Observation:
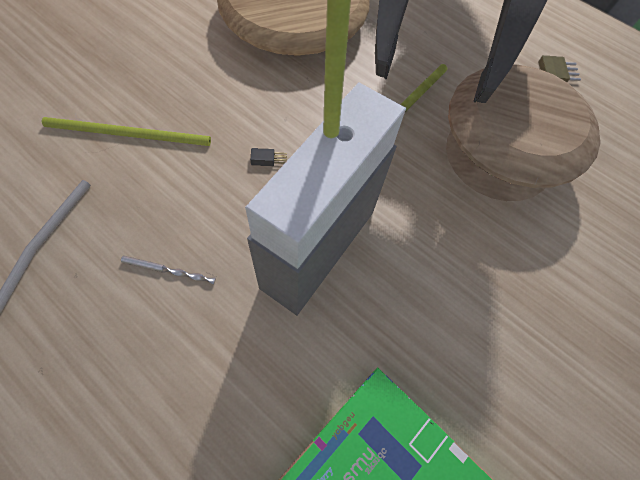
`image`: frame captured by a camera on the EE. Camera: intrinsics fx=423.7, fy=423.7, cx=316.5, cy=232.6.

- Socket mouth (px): (344, 133)
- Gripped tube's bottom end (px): (331, 131)
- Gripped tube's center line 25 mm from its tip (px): (333, 84)
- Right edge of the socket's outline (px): (353, 134)
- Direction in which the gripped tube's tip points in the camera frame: [-0.01, 0.40, 0.92]
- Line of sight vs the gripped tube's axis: 37°
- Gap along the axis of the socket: 1.2 mm
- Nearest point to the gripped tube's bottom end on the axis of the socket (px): (345, 131)
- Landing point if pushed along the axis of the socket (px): (330, 133)
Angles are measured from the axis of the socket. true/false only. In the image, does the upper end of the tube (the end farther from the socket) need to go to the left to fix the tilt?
false
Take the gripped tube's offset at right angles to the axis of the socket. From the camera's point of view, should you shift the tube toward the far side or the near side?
The far side
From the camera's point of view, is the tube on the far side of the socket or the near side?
The near side
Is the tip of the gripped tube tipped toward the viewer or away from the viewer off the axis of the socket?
Away
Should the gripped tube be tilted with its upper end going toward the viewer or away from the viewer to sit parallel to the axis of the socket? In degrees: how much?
Away, 2°
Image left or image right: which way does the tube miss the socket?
Image left
